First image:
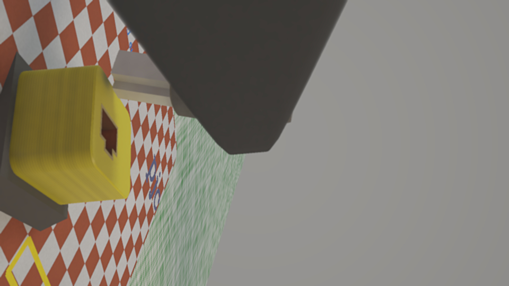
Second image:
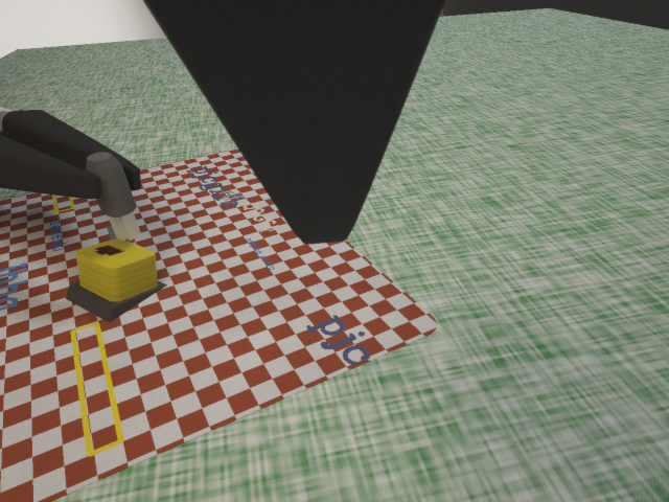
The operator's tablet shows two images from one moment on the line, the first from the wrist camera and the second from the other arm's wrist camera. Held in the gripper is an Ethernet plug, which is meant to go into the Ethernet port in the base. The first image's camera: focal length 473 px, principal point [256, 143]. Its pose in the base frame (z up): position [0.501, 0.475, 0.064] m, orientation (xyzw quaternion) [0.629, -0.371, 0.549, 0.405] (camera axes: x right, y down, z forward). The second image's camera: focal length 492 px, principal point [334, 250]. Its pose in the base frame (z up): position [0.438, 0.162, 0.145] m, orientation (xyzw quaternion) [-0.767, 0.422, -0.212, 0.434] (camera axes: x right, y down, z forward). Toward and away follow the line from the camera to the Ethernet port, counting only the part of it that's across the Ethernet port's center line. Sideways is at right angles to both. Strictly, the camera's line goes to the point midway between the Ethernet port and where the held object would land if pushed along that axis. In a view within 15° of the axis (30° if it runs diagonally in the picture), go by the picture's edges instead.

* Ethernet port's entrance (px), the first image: [109, 131]
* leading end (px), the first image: [121, 74]
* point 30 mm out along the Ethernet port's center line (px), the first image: [232, 120]
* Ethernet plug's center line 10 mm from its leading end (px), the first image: [159, 80]
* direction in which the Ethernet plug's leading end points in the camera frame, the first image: [-0.98, -0.16, 0.09]
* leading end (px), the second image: [128, 234]
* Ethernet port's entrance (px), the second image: [109, 250]
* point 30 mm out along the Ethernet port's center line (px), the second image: [102, 190]
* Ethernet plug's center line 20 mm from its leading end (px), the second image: [116, 200]
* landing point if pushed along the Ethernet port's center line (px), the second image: [129, 240]
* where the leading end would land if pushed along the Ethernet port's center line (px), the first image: [107, 75]

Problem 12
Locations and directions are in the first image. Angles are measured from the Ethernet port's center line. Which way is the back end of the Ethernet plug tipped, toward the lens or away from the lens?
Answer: Toward the lens

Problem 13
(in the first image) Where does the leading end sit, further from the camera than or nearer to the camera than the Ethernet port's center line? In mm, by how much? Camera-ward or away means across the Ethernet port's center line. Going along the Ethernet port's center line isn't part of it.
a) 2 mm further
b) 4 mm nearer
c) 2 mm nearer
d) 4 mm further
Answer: d

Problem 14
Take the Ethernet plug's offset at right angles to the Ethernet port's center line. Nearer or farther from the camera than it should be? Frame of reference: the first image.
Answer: farther

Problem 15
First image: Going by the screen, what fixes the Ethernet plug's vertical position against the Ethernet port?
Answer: Bring it lower
